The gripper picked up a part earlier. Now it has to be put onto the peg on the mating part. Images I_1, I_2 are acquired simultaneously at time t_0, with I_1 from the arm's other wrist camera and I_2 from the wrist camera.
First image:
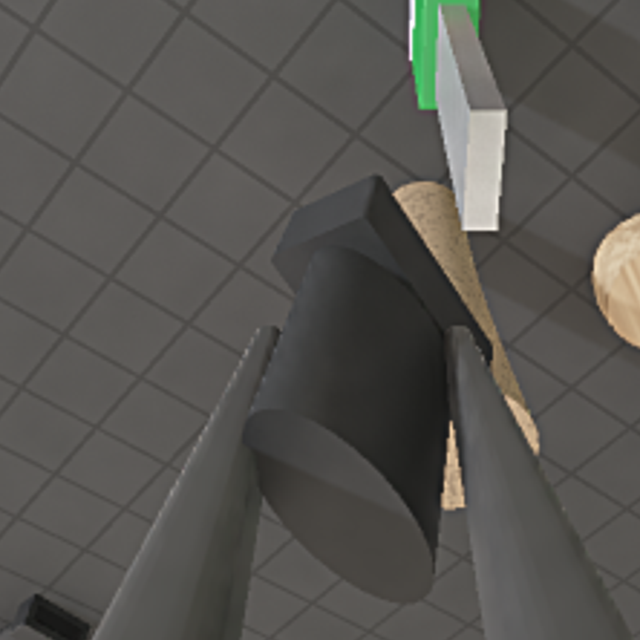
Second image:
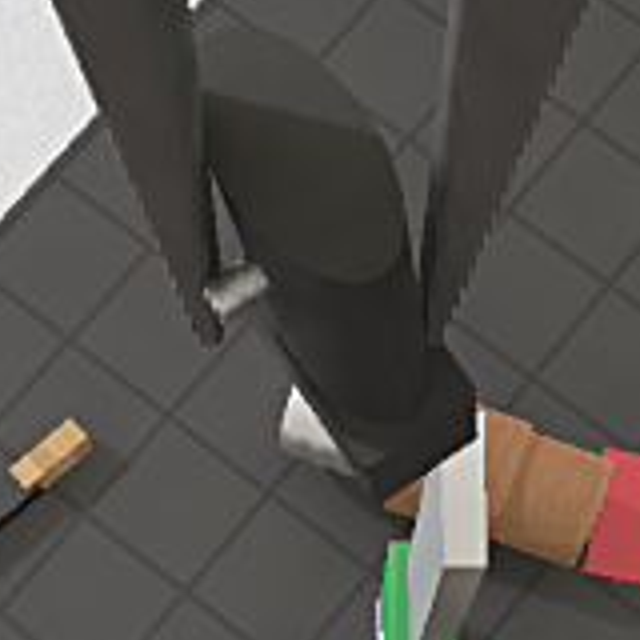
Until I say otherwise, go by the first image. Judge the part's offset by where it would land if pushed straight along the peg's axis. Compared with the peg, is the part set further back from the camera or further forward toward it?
Further forward
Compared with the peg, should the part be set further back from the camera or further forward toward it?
Further back
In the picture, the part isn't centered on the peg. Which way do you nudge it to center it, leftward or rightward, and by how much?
Rightward, 16 mm
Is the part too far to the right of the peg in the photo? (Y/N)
N
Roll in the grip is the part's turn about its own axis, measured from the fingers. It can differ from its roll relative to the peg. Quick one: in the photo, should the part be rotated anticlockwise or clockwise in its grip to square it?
It should be rotated clockwise in its grip.
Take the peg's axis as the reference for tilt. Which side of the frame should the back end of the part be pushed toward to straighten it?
Right
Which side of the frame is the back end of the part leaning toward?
Left
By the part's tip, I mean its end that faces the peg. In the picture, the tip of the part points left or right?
right
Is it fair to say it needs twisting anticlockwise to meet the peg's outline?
No
